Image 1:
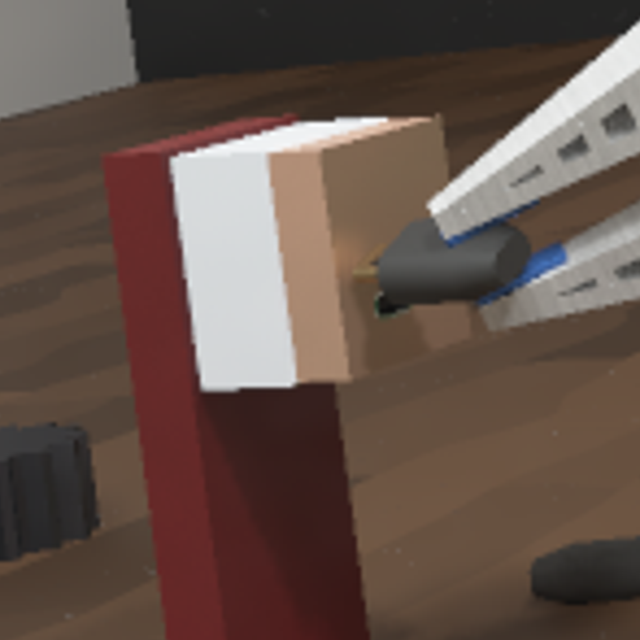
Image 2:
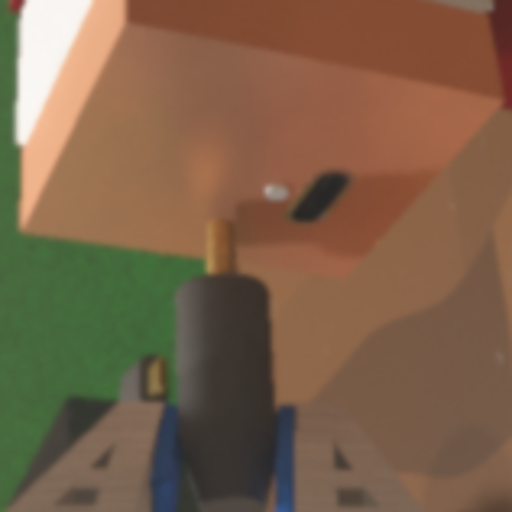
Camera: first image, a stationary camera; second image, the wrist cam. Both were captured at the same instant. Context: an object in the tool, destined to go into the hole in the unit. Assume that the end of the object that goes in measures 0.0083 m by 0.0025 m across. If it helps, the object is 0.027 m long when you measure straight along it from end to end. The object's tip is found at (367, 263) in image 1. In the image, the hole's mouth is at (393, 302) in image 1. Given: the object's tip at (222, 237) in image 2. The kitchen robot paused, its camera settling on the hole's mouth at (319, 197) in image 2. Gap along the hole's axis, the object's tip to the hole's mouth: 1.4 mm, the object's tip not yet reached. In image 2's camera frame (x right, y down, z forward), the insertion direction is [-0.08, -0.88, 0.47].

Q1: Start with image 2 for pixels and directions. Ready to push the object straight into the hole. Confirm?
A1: Not yet. Tilt the object's rear end 3.3° closer to the camera, pivoting on its tip. Roll it 23.8° clockwise, as seen from its rear end. Shift the object 9.3 mm right and 3.4 mm closer to the camera. Then push it straight in.
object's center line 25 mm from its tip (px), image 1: (503, 258)
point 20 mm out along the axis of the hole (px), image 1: (506, 297)
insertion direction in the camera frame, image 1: [-0.81, 0.15, 0.56]
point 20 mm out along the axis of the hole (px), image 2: (339, 395)
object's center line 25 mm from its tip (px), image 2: (232, 494)
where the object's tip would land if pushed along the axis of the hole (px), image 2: (221, 225)
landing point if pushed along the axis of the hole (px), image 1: (359, 263)
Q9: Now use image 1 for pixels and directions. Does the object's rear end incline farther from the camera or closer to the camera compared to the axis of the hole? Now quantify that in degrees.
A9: closer, 3.5°
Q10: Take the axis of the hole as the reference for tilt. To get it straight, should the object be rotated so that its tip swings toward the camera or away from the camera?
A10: Toward the camera
